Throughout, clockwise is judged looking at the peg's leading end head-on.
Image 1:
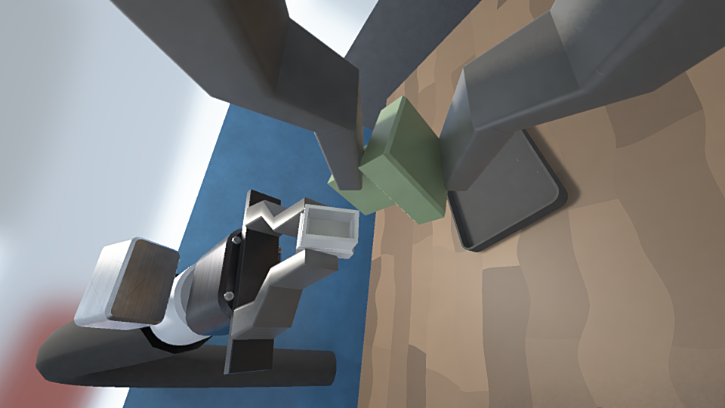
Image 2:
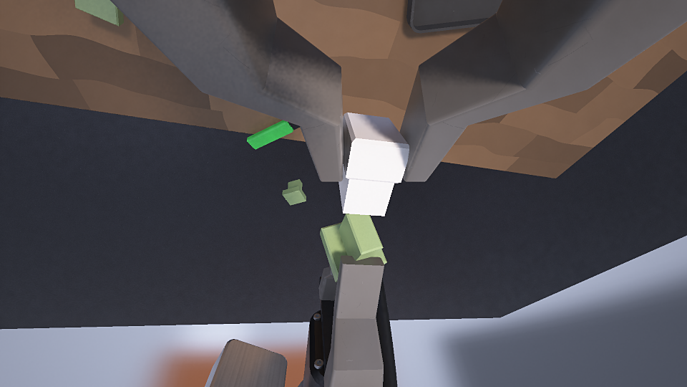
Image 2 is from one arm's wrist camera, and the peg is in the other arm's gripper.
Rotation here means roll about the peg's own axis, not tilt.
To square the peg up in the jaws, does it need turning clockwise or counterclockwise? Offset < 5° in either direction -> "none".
Clockwise
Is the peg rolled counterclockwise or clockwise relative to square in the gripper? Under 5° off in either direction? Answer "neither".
Counterclockwise
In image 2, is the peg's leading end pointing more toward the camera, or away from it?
Toward
